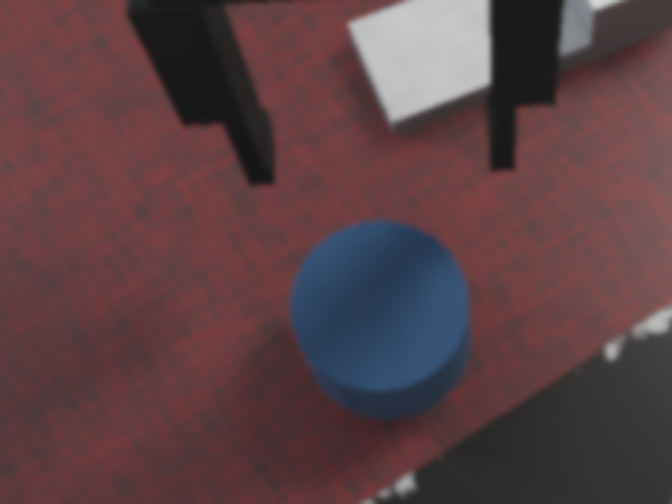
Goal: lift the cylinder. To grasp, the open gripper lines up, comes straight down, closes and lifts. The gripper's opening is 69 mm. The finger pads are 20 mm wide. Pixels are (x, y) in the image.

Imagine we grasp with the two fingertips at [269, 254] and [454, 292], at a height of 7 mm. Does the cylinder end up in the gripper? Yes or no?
No
